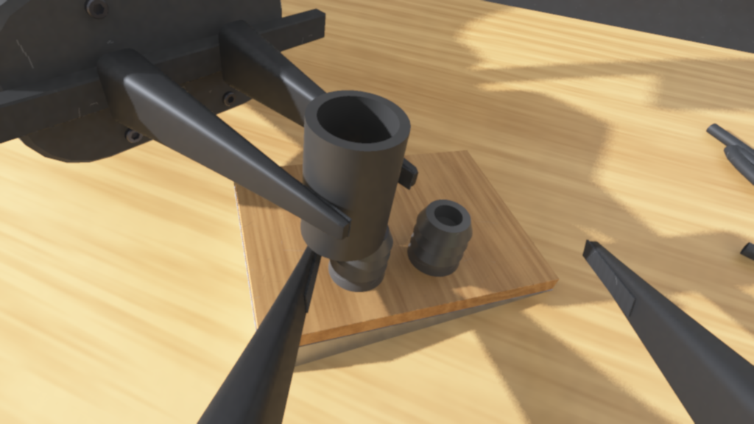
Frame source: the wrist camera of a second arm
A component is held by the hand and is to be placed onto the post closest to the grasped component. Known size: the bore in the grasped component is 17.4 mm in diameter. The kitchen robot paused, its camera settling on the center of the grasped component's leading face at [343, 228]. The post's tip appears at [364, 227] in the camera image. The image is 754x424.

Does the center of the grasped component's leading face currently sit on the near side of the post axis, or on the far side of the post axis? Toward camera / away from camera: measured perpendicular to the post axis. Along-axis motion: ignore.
Near side
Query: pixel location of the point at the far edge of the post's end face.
[367, 210]
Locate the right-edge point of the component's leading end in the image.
[384, 235]
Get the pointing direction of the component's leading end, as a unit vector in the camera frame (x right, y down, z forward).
[-0.16, 0.70, 0.70]
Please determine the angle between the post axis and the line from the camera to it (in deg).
43
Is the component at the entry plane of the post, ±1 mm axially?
Yes
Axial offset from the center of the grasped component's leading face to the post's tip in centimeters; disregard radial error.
0.01 cm
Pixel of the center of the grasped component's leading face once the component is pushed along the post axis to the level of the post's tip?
[343, 229]
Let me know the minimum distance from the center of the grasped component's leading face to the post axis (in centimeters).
0.59
